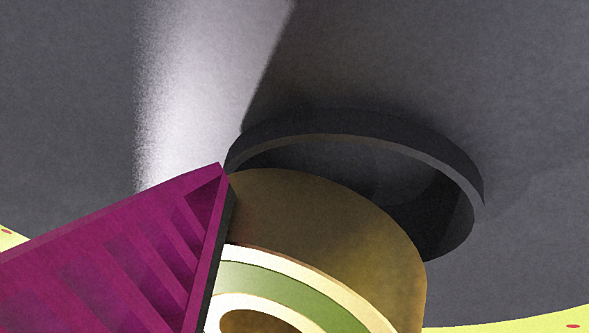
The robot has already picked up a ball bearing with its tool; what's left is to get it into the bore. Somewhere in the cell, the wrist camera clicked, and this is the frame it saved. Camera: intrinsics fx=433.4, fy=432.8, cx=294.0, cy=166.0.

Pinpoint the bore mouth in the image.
x=344, y=217
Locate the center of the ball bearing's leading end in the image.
x=300, y=265
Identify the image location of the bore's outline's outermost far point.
x=333, y=264
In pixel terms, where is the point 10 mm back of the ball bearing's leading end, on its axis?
x=279, y=316
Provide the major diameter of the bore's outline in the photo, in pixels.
249 px
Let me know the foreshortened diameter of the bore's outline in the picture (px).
123 px
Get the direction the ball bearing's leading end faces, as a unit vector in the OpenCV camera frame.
[0.33, -0.59, 0.74]
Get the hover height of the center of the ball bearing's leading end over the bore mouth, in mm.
8.4 mm
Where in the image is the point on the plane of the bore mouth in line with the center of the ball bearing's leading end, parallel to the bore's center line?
x=308, y=221
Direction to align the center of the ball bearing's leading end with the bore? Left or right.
Right
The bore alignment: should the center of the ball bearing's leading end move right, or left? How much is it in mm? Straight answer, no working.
Right, 6.0 mm
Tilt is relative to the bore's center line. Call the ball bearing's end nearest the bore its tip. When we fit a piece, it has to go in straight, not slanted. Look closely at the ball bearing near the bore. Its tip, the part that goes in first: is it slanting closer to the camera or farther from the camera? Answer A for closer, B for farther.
B
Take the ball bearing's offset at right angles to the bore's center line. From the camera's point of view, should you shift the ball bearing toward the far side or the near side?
The near side
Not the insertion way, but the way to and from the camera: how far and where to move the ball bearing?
3.3 mm closer to the camera
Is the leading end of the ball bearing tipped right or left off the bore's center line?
Right
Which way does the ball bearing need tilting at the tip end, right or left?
Left
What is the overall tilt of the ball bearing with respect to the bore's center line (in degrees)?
18°
